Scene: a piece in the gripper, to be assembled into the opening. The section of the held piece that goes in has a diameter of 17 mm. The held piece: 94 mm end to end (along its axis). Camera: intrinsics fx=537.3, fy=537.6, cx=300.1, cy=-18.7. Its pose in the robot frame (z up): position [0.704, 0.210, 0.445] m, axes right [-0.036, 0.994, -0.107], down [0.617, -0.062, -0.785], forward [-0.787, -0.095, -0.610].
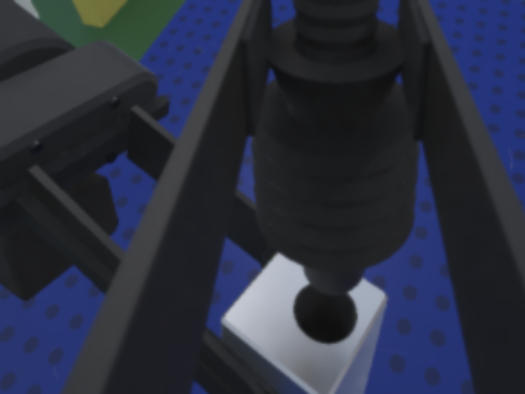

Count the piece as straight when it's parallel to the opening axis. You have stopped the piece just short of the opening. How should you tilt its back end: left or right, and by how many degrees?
Right, 7°

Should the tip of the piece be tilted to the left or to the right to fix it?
The tip should be tilted to the left.

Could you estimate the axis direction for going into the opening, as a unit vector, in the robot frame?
[0.24, -0.19, -0.95]

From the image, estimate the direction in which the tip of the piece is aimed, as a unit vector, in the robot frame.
[0.27, -0.08, -0.96]

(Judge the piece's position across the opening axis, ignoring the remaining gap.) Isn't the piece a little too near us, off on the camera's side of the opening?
Yes

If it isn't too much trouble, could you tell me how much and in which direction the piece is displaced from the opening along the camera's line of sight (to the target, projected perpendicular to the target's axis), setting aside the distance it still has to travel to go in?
0.9 mm toward the camera

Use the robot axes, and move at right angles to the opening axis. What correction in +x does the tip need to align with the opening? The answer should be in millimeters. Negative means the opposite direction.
-0.9

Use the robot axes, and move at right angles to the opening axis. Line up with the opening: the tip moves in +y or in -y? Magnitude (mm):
0.0 mm

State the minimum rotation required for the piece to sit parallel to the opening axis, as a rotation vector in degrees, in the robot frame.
[-7, 2, -2]

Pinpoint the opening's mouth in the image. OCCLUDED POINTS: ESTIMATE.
[325, 310]

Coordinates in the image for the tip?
[333, 268]

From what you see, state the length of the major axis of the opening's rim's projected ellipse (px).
63

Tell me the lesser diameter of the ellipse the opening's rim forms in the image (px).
56

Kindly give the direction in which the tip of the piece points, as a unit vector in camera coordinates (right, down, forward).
[0.02, 0.93, 0.38]

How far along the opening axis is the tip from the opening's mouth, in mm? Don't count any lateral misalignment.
19.4 mm

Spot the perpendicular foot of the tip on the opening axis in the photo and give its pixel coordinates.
[333, 265]

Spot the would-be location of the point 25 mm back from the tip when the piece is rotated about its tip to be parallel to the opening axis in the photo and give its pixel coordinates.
[345, 201]

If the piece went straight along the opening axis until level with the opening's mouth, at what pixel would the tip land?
[325, 313]

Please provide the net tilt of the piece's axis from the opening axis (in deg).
7
